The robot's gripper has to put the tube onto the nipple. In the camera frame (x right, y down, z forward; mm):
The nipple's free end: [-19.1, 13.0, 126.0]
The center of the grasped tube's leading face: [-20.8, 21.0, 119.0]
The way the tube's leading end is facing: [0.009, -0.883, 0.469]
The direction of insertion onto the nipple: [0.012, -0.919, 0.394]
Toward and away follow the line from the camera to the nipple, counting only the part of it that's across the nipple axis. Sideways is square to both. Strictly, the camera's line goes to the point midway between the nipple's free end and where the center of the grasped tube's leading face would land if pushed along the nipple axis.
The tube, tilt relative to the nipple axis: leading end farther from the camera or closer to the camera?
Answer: farther

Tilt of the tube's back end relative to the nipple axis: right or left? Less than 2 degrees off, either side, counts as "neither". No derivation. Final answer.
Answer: neither

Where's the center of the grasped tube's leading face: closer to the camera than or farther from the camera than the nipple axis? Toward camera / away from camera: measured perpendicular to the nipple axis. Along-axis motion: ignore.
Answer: closer
